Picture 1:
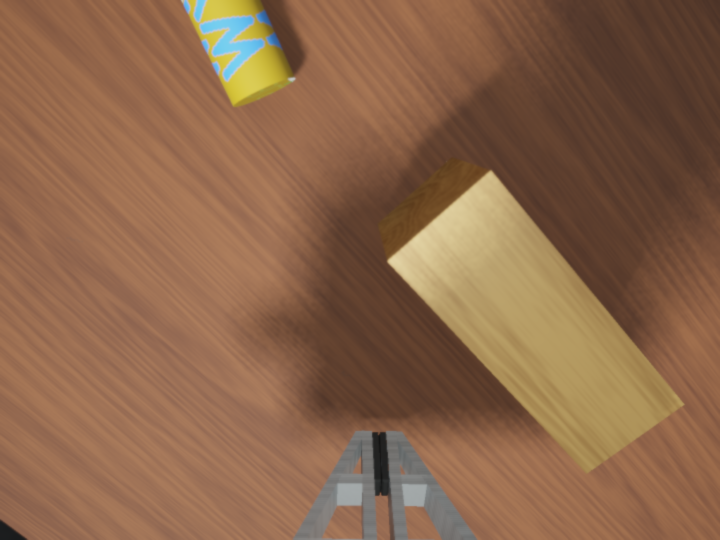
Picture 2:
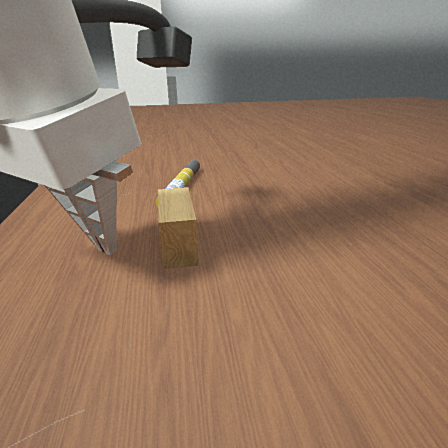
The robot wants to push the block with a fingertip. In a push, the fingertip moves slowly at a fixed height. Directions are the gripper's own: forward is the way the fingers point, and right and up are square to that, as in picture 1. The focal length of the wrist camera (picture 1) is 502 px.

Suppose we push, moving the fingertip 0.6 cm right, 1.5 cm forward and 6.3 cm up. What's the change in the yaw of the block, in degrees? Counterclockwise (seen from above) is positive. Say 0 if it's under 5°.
-28

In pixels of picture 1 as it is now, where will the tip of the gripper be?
(412, 219)

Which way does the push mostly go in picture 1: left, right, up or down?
up

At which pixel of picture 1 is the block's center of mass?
(514, 304)

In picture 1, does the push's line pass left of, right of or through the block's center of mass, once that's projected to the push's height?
Left of it

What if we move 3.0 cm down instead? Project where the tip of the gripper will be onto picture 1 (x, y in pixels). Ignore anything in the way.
(373, 504)
